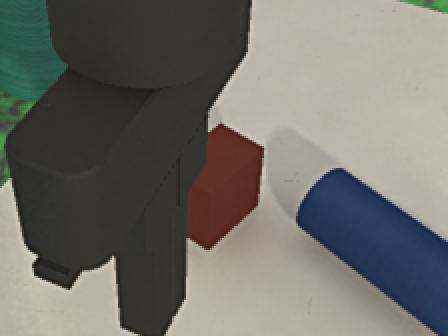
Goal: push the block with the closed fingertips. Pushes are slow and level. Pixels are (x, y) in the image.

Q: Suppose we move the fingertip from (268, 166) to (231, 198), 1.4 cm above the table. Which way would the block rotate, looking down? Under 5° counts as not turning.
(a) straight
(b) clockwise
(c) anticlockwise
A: b
